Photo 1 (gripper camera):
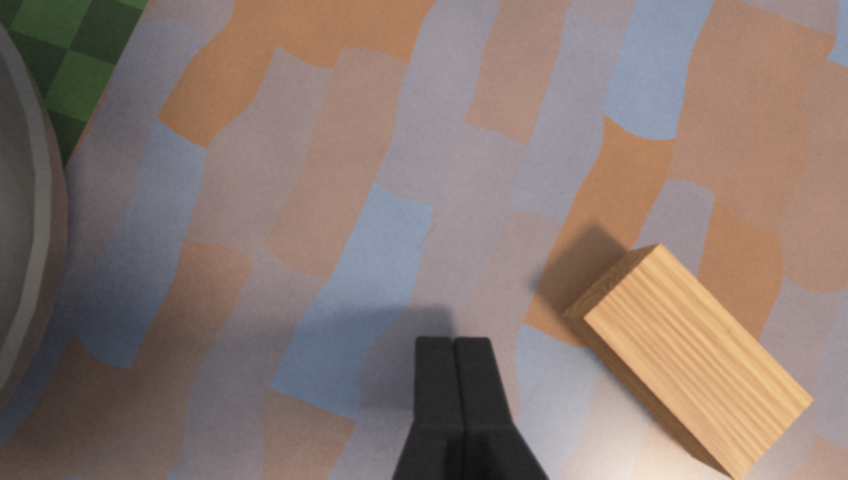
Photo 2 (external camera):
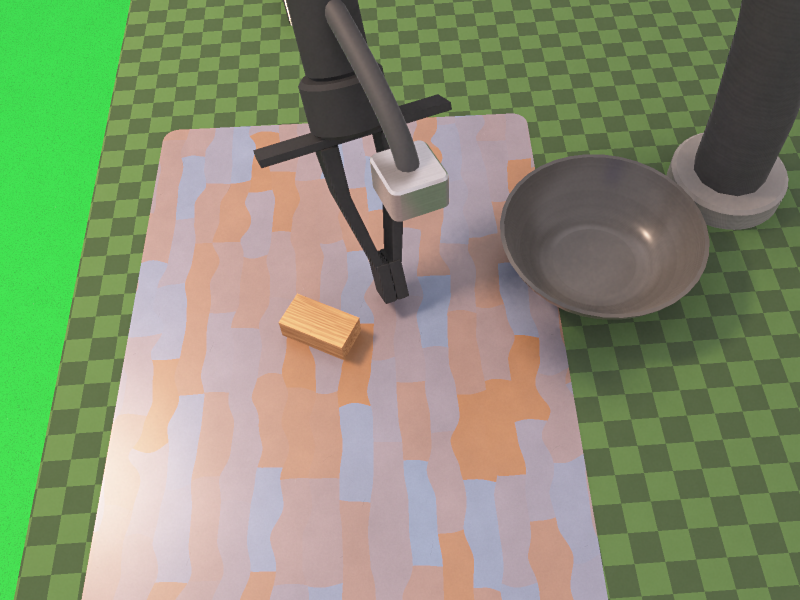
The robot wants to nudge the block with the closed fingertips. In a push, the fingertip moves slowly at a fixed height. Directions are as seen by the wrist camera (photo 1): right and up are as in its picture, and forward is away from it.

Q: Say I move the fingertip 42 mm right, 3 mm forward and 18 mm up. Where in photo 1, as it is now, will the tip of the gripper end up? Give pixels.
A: (608, 306)

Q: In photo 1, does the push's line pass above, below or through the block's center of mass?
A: Above it

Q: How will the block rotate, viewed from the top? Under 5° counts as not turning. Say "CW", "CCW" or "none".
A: CW

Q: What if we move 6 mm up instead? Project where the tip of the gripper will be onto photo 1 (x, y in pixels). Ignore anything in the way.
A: (450, 355)

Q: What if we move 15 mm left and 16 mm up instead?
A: (390, 317)

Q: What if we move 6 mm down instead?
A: (450, 402)

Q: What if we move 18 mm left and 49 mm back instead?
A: (350, 474)

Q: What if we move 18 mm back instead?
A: (453, 403)
